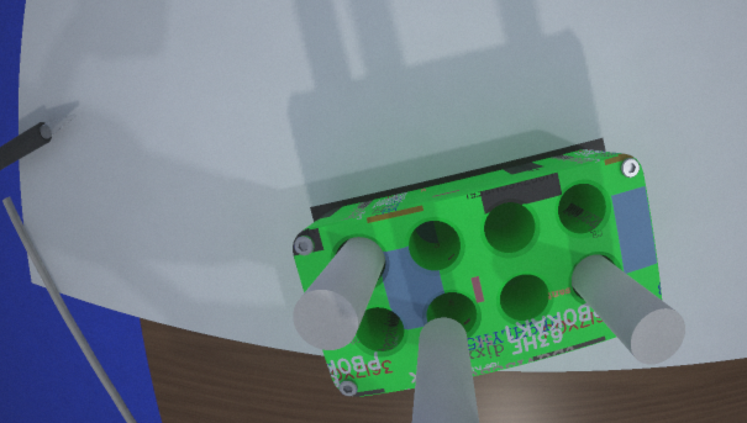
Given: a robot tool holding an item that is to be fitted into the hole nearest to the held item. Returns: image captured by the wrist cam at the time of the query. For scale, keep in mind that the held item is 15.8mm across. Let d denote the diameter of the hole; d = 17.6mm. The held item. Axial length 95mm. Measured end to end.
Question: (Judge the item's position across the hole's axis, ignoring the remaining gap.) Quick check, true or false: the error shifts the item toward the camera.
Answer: False

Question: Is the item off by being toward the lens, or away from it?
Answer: Away from the lens, 5 mm.

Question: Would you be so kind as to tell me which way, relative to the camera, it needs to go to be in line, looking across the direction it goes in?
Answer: Toward the camera

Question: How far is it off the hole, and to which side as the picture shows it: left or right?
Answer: 3 mm to the left
